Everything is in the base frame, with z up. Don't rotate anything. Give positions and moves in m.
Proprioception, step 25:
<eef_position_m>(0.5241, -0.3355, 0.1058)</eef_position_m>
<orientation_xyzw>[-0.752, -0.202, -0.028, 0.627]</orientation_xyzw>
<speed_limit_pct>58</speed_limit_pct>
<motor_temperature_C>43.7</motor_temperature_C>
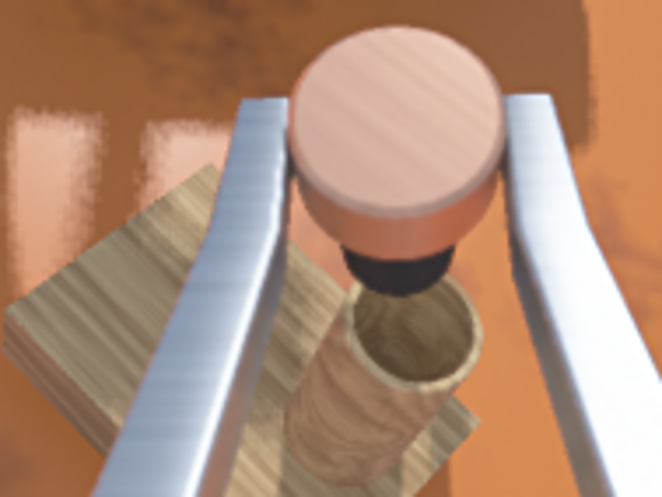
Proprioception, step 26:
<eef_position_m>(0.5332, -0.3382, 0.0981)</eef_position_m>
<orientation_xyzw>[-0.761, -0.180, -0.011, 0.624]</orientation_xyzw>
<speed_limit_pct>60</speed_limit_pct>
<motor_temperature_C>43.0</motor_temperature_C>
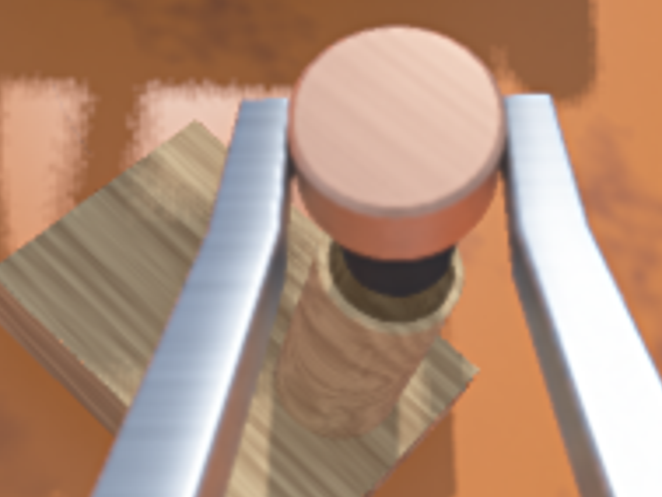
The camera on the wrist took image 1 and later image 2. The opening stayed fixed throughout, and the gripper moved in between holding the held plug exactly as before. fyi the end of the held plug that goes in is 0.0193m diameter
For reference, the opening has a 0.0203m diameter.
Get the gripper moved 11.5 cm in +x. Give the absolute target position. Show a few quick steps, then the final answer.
Now at (0.5332, -0.3382, 0.0981)
Move by (0.1150, 0.0000, 0.0000)
x: 0.5332 + 0.1150 = 0.6482
y: -0.3382 + 0.0000 = -0.3382
z: 0.0981 + 0.0000 = 0.0981
Answer: (0.6482, -0.3382, 0.0981)
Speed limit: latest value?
60%
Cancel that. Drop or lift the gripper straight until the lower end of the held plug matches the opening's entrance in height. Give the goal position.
(0.5332, -0.3382, 0.0934)
